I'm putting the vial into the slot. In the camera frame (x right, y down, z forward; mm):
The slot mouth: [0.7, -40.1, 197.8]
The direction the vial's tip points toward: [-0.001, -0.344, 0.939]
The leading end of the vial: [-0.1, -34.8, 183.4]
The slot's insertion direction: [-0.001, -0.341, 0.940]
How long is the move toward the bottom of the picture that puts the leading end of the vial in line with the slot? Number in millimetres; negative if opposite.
0

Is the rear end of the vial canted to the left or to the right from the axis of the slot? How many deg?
0 degrees

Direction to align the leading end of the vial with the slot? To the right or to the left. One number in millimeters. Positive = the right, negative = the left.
1
